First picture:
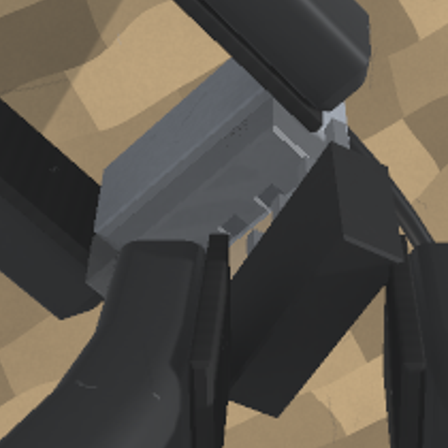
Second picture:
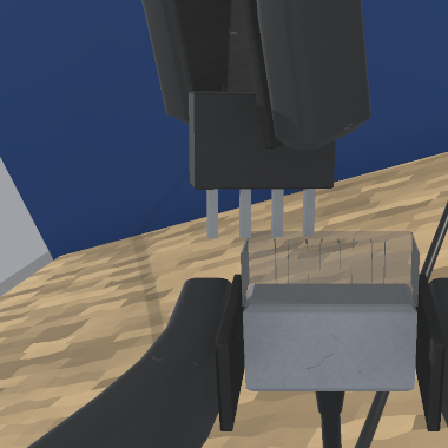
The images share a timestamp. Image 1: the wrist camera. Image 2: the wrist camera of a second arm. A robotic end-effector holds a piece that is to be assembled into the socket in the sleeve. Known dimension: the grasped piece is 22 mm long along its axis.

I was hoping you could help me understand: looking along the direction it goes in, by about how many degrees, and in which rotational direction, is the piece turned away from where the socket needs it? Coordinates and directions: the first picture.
16° counterclockwise
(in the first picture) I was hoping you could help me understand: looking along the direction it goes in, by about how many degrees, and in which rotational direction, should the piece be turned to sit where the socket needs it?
16° clockwise
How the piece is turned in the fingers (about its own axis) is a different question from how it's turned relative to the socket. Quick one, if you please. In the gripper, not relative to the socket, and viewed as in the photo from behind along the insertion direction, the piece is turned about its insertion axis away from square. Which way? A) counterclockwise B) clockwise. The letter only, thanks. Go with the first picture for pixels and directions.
B
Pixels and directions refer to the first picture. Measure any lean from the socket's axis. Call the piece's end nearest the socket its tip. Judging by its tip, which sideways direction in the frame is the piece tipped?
Left
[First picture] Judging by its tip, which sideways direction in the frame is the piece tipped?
Left
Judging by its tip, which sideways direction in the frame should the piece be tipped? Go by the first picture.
Right
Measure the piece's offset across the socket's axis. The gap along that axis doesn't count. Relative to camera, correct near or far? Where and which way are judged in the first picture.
Far
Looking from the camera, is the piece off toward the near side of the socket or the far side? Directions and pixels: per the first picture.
Near side
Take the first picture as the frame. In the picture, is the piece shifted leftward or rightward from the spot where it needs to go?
It's shifted rightward.
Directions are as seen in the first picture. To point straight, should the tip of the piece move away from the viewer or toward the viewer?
away
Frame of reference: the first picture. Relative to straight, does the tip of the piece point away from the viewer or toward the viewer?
toward
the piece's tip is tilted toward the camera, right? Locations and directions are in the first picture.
yes
